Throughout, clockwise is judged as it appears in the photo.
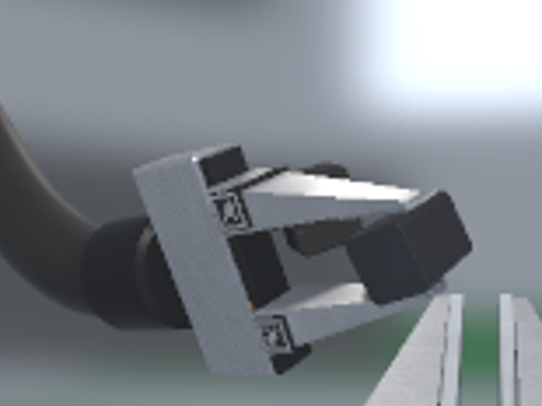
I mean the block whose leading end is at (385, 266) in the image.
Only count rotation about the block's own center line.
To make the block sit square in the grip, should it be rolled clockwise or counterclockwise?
Clockwise
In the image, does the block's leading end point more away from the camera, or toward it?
Toward
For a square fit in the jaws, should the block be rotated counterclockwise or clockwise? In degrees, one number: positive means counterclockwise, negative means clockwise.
-10.4
